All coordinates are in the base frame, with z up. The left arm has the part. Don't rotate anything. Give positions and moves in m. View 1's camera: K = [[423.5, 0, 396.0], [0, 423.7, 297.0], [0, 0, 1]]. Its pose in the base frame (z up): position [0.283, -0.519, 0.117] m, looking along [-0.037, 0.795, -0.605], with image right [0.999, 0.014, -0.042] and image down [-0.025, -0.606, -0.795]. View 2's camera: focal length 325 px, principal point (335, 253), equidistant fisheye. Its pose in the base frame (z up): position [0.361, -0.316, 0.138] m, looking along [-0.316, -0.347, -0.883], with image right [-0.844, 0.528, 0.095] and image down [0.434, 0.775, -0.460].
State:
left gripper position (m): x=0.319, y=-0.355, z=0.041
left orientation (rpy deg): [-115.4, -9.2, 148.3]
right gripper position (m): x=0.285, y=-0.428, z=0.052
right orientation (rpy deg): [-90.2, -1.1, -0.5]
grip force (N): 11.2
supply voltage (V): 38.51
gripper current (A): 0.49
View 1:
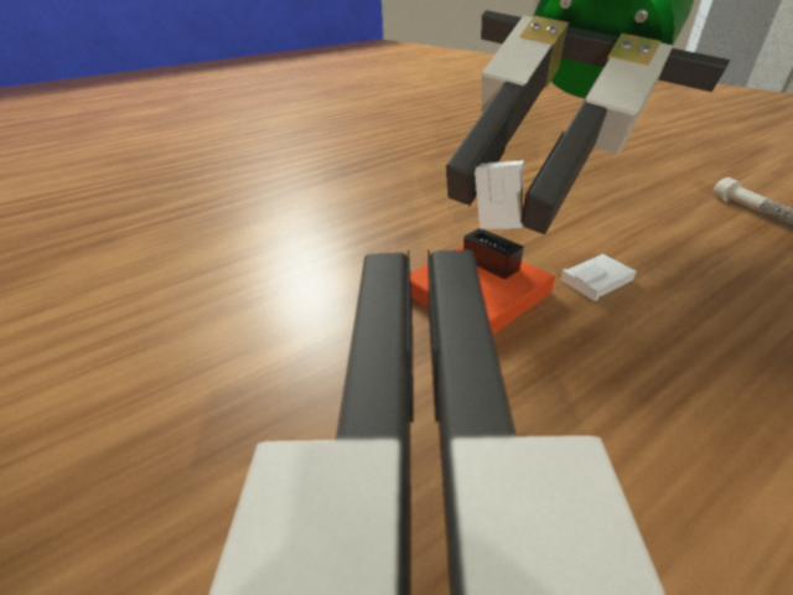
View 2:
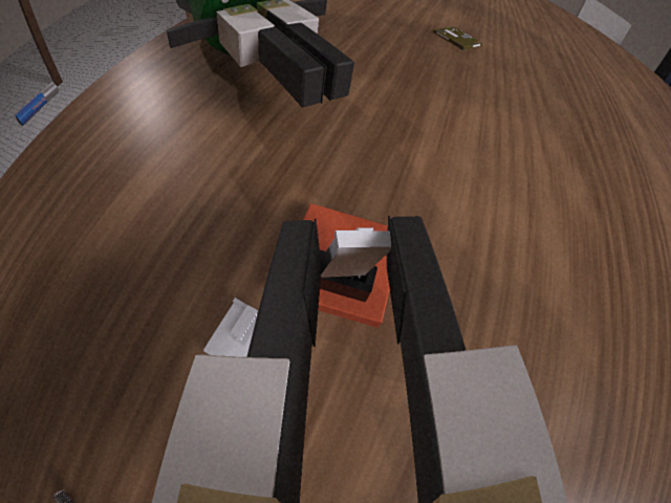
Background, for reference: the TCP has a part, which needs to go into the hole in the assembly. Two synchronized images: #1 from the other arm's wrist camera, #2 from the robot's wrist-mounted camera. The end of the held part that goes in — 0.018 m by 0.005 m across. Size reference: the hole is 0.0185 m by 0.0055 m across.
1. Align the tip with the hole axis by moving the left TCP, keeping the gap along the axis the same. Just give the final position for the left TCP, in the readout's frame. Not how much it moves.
x=0.316, y=-0.356, z=0.041
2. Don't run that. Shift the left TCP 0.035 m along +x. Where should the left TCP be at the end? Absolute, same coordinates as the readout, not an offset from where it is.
x=0.354, y=-0.355, z=0.041
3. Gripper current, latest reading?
0.49 A
